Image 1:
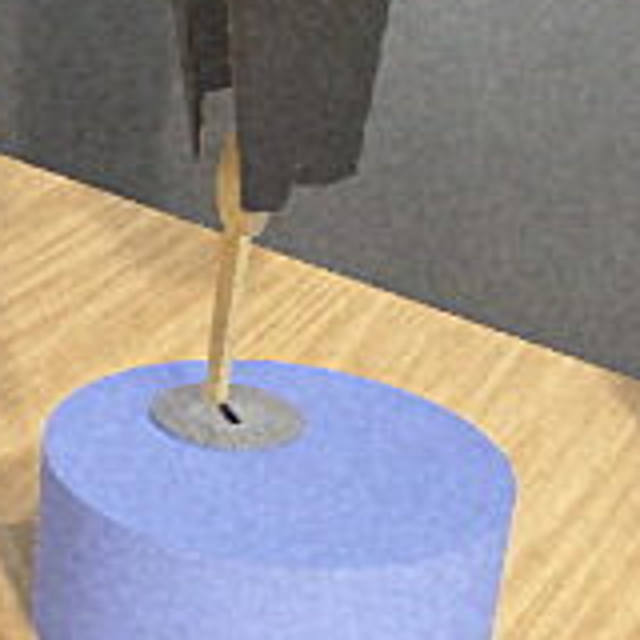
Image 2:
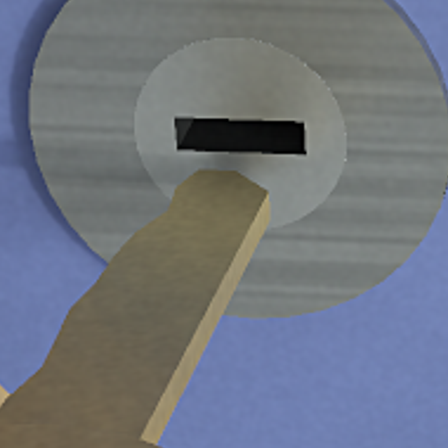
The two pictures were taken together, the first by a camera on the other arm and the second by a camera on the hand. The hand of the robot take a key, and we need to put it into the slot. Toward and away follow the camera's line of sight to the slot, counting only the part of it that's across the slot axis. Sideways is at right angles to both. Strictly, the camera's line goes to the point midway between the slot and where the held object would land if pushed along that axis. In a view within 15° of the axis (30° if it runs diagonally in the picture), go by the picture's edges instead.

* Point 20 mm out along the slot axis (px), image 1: (238, 312)
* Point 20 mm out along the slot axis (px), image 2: (166, 289)

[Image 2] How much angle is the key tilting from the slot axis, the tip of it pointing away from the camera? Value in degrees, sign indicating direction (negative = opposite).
2

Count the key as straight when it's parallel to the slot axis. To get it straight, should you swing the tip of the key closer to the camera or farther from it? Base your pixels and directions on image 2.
closer
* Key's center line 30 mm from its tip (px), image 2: (80, 419)
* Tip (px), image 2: (218, 183)

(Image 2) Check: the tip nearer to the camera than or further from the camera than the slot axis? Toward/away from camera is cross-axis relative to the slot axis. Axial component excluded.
Further

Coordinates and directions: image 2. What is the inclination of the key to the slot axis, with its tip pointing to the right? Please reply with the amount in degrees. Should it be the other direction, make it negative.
2

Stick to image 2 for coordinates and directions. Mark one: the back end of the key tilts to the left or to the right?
left
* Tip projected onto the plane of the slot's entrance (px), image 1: (211, 411)
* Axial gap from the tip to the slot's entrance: 1.6 mm
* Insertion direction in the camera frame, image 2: [0.03, -0.43, 0.90]
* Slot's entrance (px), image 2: (240, 135)
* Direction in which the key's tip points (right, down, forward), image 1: [-0.09, 0.93, 0.36]
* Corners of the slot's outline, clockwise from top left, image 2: (174, 116), (304, 121), (306, 154), (177, 150)
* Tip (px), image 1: (211, 403)
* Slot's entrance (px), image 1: (227, 413)
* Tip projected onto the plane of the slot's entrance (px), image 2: (223, 172)
